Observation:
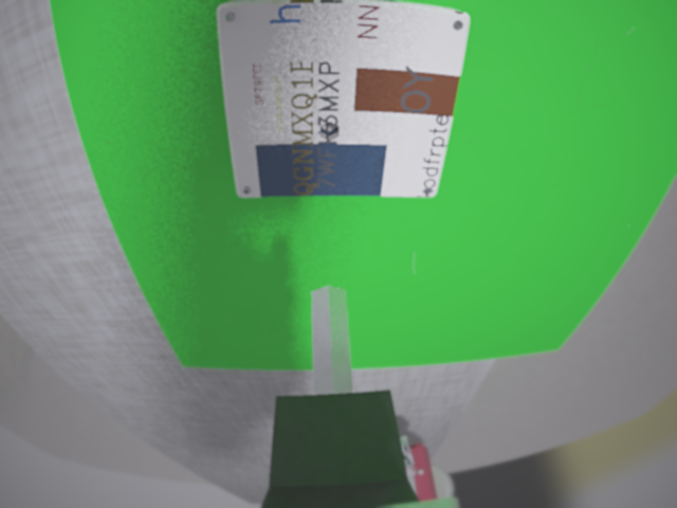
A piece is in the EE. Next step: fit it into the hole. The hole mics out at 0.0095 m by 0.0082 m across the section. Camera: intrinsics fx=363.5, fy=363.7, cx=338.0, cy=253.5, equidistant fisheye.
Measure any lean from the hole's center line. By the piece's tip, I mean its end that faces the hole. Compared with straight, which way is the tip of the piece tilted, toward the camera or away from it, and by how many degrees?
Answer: Toward the camera, 10°

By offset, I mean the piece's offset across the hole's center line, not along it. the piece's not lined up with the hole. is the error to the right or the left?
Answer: to the left

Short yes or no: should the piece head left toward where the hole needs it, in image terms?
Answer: No

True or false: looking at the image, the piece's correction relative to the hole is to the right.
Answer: True
